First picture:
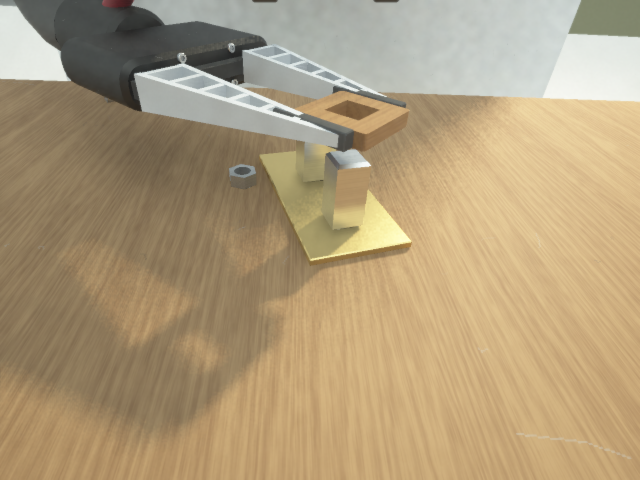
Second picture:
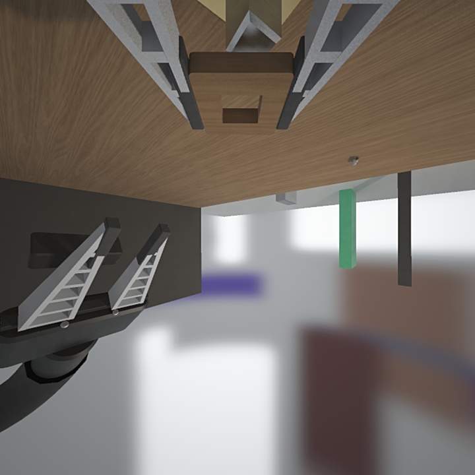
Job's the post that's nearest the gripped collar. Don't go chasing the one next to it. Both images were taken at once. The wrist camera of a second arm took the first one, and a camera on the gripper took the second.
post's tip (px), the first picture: (348, 156)
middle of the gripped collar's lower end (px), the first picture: (350, 126)
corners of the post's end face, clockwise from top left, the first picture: (329, 151), (355, 149), (367, 161), (340, 164)
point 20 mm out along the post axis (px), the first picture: (352, 117)
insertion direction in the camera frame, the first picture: [-0.05, 0.79, 0.61]
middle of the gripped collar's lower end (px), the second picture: (240, 94)
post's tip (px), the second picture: (252, 48)
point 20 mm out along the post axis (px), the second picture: (252, 93)
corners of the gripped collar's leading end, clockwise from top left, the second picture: (187, 51), (295, 51), (273, 121), (206, 120)
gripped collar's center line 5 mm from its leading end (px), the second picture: (240, 104)
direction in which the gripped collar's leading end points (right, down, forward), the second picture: [0.00, -1.00, 0.00]
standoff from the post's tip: 17.9 mm
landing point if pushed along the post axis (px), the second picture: (240, 55)
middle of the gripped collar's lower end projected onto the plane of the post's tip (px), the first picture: (347, 162)
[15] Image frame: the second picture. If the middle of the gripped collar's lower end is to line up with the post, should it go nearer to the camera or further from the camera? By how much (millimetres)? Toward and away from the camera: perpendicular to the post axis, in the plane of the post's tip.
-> nearer, 2.8 mm
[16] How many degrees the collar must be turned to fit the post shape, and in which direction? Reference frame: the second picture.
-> 34° clockwise
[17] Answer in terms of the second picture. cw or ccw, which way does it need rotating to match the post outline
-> cw
